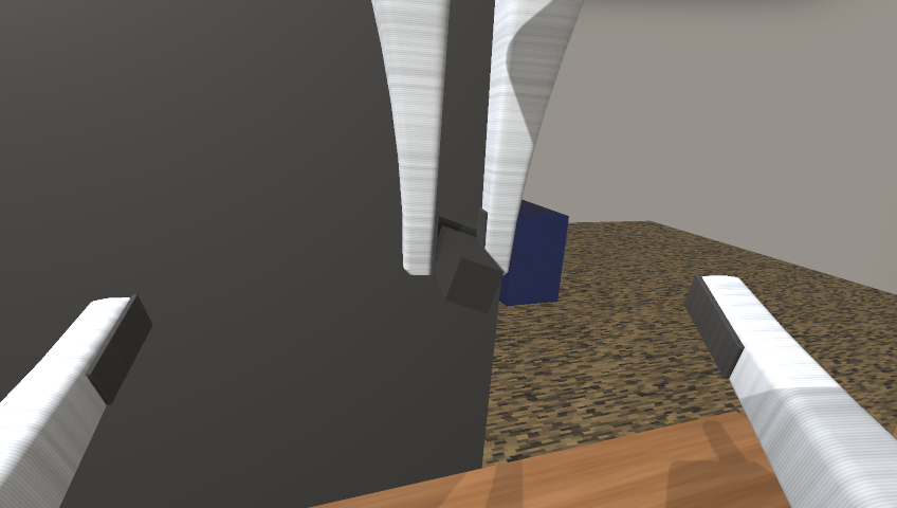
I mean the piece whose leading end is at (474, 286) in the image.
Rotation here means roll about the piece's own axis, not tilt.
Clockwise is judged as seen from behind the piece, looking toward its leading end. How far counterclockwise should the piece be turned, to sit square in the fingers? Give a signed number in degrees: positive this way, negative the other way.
-17

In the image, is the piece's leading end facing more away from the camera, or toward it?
toward

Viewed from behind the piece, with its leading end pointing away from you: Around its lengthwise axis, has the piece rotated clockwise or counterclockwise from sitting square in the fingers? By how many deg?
17° counterclockwise
